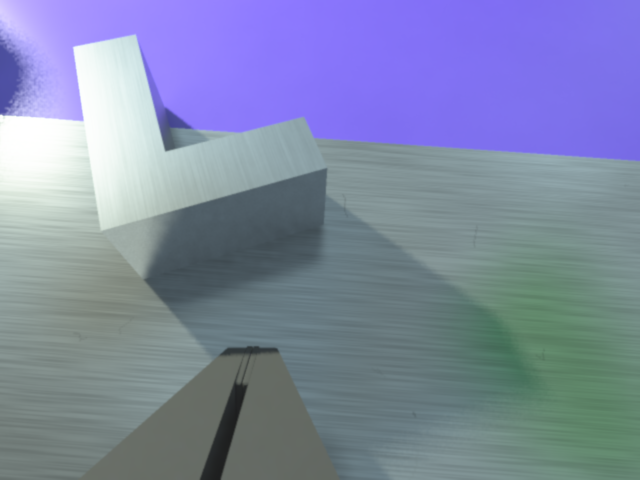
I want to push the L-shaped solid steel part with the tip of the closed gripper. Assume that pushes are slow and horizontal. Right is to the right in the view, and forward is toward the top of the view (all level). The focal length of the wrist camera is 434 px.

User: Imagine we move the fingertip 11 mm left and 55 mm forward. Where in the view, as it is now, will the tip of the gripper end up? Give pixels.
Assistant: [232, 214]

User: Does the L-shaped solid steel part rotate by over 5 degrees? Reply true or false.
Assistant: true
